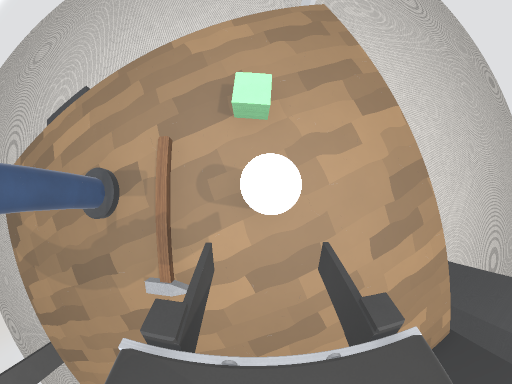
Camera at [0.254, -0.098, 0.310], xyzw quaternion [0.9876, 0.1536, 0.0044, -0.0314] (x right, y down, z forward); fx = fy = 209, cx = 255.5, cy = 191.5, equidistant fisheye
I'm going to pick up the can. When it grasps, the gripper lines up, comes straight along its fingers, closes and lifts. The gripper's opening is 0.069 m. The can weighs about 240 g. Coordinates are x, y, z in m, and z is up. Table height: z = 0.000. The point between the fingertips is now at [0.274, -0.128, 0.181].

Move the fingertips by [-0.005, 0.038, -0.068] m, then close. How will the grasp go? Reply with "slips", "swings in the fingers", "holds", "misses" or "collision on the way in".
holds

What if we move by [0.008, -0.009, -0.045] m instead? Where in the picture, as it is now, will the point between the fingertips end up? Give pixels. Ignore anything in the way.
[269, 256]

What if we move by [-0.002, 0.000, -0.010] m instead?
[264, 253]

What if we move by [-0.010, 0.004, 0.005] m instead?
[254, 249]

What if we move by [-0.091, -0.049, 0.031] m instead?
[101, 289]
